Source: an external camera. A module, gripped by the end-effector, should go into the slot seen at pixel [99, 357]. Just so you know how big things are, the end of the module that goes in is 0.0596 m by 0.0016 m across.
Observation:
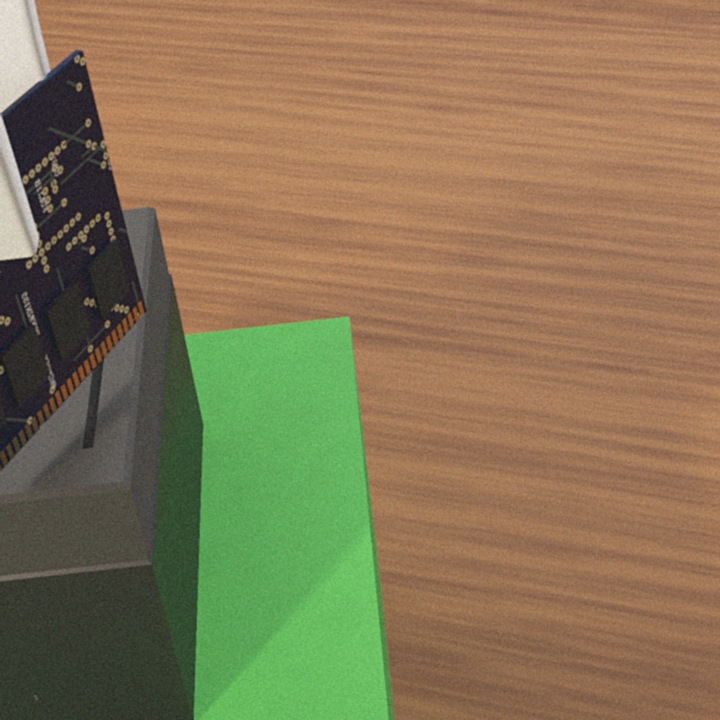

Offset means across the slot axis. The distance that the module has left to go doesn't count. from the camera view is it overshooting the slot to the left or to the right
to the left
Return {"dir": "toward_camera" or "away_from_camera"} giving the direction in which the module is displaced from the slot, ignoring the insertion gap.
{"dir": "toward_camera"}
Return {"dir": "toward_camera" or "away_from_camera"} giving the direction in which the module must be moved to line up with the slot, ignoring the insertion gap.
{"dir": "away_from_camera"}
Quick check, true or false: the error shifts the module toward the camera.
True
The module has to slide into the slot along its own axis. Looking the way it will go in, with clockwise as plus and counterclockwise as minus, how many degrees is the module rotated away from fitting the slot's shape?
+31°
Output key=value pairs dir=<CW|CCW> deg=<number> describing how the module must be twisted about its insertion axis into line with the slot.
dir=CCW deg=31
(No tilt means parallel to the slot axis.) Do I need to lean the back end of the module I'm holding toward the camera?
No.
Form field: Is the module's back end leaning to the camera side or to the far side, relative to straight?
The back end leans 3° to the camera side.
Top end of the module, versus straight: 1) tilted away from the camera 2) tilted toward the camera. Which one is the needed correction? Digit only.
1
